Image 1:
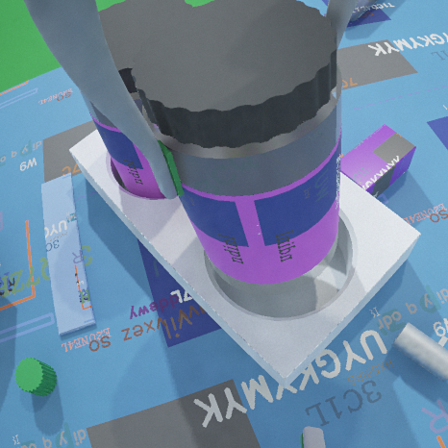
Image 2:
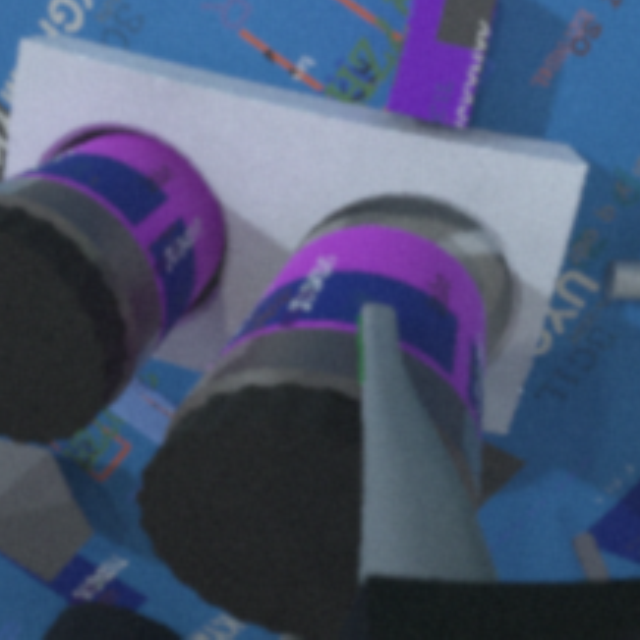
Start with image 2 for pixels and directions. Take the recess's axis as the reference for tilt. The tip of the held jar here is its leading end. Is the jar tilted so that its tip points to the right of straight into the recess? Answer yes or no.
yes

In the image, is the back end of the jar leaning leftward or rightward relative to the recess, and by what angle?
Leftward, 5°

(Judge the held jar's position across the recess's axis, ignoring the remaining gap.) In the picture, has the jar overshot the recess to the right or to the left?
It has overshot to the left.
